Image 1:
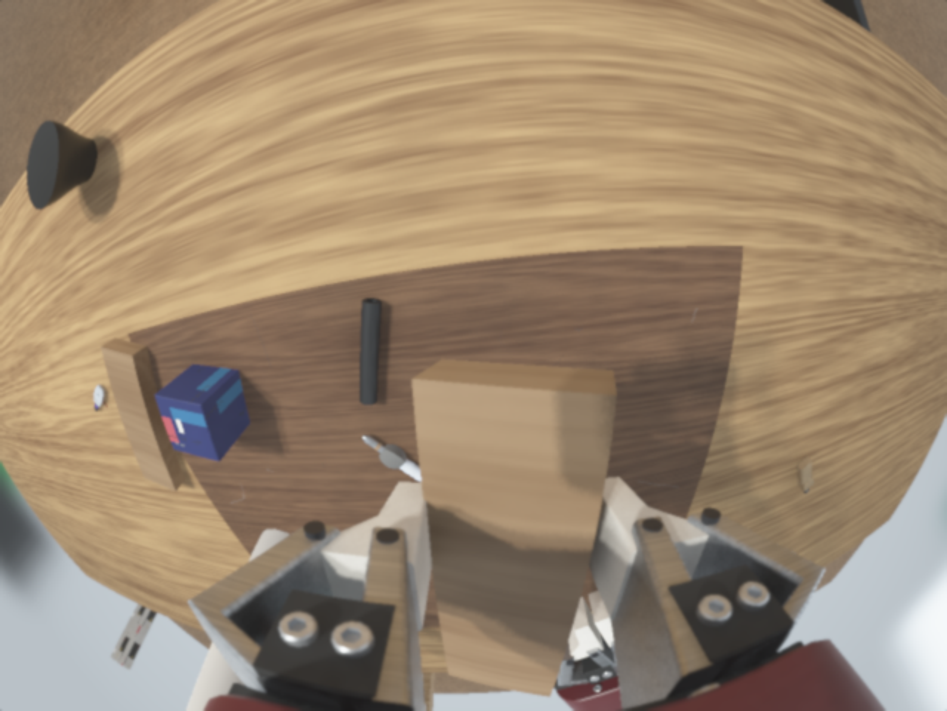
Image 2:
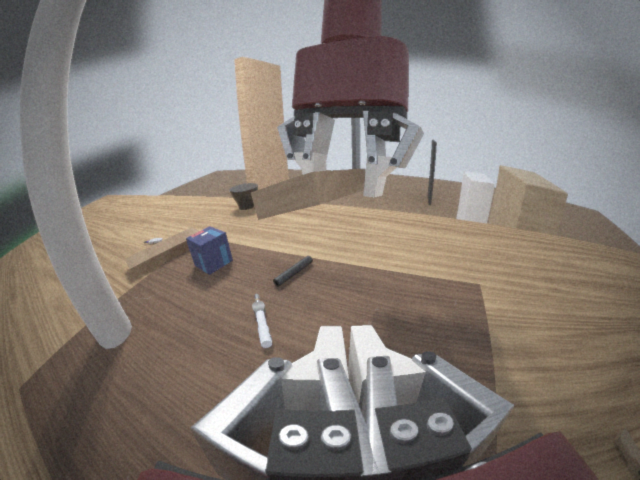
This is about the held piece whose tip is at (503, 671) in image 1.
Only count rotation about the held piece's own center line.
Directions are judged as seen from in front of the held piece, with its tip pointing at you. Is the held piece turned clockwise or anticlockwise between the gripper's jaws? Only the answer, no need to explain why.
anticlockwise
